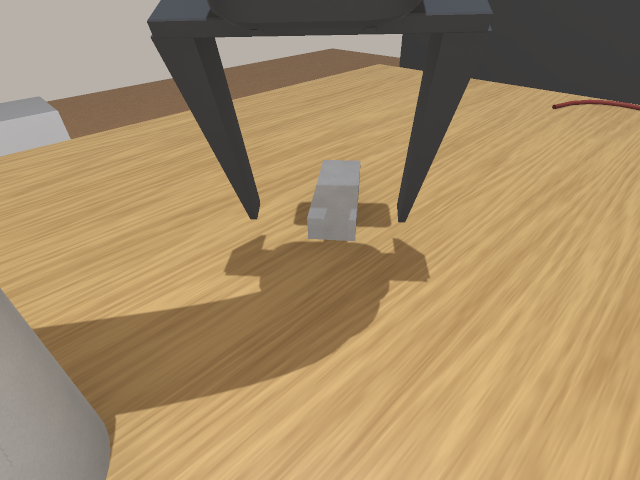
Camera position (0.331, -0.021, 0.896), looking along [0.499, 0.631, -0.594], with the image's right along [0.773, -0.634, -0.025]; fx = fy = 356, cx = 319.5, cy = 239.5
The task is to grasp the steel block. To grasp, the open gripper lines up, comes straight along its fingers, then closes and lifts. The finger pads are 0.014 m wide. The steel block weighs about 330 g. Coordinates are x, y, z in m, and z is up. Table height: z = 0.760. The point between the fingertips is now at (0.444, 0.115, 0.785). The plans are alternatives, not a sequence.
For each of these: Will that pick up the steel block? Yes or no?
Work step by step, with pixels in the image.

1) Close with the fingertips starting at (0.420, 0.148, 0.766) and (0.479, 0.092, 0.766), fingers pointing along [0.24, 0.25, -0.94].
Open fingertips: (265, 231) and (393, 234)
Their height above the table: 0.006 m
Way in: clear.
The fingers overlap it by 0.010 m from their tips.
Width at the pads: 0.029 m
Once gripped, the pads press on it head-on.
Weight: about 330 g
Center of mass: (337, 195)
The pads can hold that.
Answer: Yes

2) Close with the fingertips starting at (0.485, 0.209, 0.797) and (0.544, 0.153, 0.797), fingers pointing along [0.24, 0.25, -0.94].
Open fingertips: (289, 134) and (393, 134)
Their height above the table: 0.037 m
Way in: clear.
Between the pads: nothing. They close 0.054 m to the side of it.
Answer: No
